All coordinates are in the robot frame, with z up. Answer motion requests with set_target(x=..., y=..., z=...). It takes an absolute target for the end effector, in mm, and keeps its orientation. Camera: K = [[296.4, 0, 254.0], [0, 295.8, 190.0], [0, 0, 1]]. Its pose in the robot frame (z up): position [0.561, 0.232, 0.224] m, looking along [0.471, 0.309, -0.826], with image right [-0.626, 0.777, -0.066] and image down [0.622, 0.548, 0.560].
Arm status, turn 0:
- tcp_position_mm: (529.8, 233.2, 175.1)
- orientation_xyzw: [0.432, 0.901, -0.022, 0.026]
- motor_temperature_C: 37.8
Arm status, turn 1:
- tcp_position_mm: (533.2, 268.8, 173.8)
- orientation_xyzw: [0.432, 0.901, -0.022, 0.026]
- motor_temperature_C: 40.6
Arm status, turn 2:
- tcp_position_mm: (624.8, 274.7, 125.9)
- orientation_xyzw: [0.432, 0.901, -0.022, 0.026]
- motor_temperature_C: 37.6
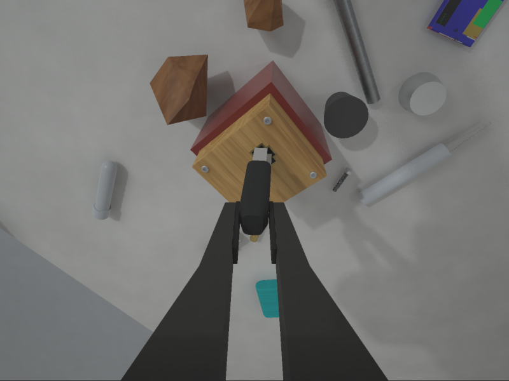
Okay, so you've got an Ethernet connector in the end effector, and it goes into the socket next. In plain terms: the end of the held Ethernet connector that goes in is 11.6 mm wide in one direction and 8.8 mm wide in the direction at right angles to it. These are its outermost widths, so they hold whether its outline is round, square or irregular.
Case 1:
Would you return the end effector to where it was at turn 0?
set_target(x=529.8, y=233.2, z=175.1)
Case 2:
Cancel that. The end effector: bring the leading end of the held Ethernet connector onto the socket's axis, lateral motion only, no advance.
set_target(x=626.1, y=277.4, z=125.9)
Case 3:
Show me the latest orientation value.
[0.432, 0.901, -0.022, 0.026]
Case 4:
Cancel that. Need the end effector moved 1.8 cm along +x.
set_target(x=642.8, y=274.7, z=125.9)
